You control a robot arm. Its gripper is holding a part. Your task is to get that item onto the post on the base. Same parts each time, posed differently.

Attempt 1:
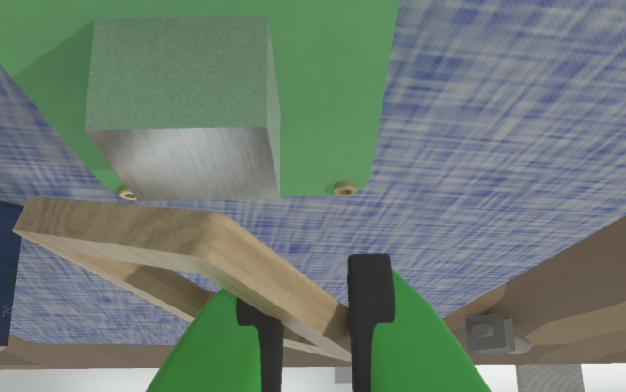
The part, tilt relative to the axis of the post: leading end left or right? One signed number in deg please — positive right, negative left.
+19
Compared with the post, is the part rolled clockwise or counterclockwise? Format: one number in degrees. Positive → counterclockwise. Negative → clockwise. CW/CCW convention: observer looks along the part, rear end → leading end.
+31
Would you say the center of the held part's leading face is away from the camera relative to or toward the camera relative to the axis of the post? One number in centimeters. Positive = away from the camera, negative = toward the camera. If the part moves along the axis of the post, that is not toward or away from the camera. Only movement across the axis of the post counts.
+1.6
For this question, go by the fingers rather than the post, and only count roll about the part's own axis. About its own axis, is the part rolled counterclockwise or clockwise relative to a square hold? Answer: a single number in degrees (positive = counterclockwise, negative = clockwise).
+31
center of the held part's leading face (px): [211, 267]
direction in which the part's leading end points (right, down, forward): [0.32, -0.91, 0.26]
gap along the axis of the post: 1.1 cm

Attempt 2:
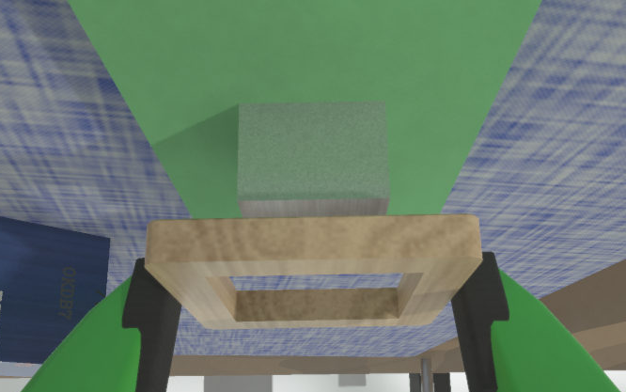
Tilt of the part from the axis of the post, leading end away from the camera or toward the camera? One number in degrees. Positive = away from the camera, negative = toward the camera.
0
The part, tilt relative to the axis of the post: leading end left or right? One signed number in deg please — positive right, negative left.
0
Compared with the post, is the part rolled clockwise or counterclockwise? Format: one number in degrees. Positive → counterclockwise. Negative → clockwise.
0
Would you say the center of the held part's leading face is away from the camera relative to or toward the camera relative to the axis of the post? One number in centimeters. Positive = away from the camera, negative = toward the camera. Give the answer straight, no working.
0.0
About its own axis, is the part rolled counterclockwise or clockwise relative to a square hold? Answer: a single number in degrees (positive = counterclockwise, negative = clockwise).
0
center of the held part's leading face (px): [315, 265]
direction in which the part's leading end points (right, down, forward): [-0.02, -0.96, 0.27]
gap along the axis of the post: 0.7 cm

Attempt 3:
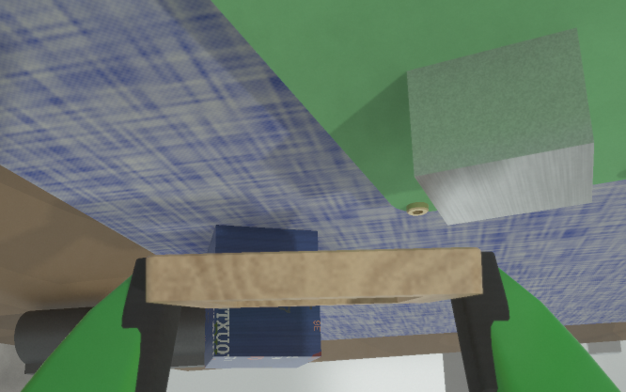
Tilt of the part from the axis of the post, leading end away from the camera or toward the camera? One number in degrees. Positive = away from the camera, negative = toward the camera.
-10
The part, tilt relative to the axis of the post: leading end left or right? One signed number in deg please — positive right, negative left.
+2
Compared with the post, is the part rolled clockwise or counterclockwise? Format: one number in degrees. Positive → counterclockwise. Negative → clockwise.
-23
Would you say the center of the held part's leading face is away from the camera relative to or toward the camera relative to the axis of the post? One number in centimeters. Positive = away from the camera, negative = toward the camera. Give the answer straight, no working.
+0.8
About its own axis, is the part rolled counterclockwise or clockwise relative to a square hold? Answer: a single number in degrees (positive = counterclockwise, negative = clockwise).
0
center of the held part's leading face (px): [315, 265]
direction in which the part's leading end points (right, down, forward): [-0.03, -1.00, 0.06]
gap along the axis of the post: 0.8 cm

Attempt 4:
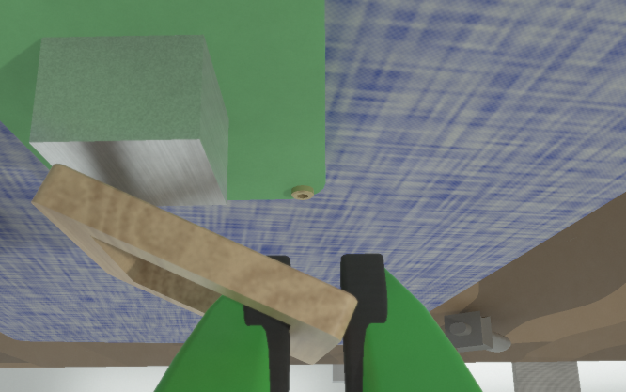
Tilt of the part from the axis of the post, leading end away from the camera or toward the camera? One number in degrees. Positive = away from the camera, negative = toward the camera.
-7
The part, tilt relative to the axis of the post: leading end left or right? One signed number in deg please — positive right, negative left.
+24
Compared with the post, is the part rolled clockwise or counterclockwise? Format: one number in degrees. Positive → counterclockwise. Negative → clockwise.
-7
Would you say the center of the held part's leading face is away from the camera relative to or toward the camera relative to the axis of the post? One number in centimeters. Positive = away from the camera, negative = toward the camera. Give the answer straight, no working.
+0.8
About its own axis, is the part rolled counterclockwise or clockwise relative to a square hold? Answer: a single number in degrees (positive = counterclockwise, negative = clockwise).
-7
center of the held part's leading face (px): [216, 267]
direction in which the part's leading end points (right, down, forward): [0.40, -0.89, 0.24]
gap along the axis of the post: 1.2 cm

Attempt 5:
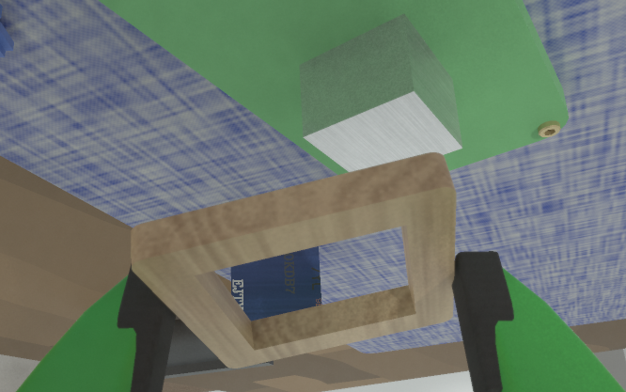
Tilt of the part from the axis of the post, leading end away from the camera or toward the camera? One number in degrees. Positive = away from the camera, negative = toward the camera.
+9
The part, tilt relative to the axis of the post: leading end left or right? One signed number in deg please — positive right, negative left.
-7
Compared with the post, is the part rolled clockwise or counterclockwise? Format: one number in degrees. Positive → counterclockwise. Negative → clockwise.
-24
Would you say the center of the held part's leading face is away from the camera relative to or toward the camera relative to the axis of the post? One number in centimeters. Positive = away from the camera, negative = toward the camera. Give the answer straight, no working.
-1.1
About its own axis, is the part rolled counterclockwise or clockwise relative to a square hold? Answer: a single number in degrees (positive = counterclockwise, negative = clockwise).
+10
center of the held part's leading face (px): [313, 265]
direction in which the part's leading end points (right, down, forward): [-0.16, -0.87, 0.47]
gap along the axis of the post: 2.9 cm

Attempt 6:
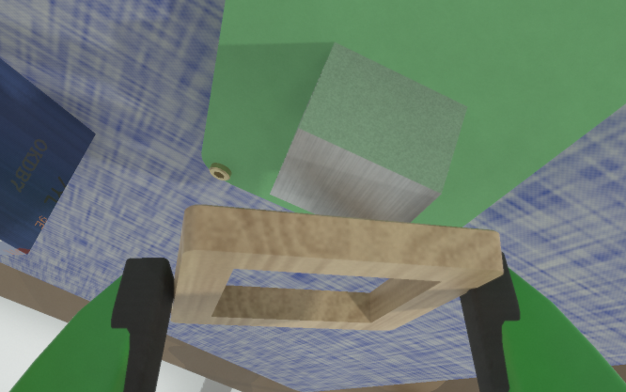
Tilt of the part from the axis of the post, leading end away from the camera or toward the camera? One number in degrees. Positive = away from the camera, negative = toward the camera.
-4
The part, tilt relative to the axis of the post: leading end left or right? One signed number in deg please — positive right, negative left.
-20
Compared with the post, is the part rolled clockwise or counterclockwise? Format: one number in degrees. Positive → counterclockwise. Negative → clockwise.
-1
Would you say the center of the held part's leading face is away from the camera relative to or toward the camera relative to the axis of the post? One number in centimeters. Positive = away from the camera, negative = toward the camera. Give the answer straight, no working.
+0.6
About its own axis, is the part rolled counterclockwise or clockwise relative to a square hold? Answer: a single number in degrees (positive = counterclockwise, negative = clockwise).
-16
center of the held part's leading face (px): [314, 265]
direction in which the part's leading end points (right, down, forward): [-0.02, -0.96, 0.27]
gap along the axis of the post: 1.2 cm

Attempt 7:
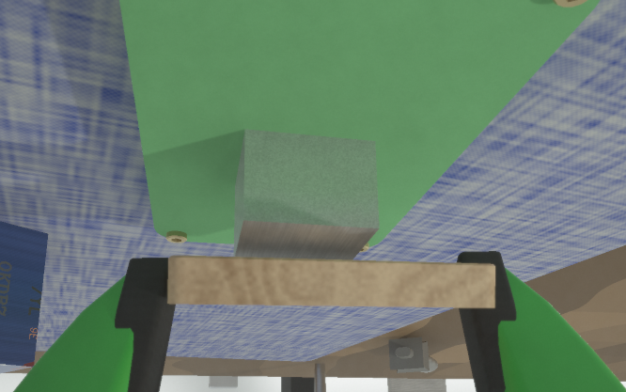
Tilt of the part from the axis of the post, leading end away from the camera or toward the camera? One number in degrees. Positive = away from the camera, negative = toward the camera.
-15
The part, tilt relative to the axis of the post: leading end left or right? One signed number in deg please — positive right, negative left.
+2
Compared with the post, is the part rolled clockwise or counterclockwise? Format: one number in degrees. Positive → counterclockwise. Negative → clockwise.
+1
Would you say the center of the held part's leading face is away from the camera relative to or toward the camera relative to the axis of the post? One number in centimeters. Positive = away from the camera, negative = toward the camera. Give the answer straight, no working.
-1.1
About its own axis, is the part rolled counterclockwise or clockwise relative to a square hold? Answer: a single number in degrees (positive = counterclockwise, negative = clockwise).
-11
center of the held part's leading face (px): [313, 266]
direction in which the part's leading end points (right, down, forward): [0.02, -1.00, 0.02]
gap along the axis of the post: 0.7 cm

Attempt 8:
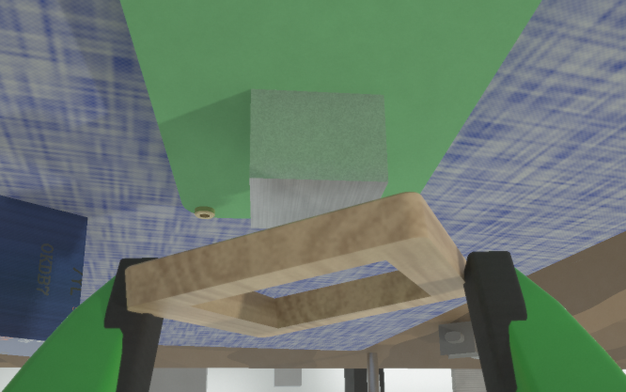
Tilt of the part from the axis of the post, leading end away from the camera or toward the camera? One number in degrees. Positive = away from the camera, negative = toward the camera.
-1
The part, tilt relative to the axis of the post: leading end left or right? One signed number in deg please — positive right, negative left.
-7
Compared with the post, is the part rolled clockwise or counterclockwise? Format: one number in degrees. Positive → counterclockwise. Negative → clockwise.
+28
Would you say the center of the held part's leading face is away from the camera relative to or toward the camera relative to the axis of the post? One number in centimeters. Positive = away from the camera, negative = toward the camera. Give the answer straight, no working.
-0.8
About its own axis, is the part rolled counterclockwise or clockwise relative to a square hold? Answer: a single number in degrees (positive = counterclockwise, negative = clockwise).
+21
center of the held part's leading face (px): [316, 265]
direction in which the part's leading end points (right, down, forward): [-0.14, -0.96, 0.24]
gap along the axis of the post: 1.4 cm
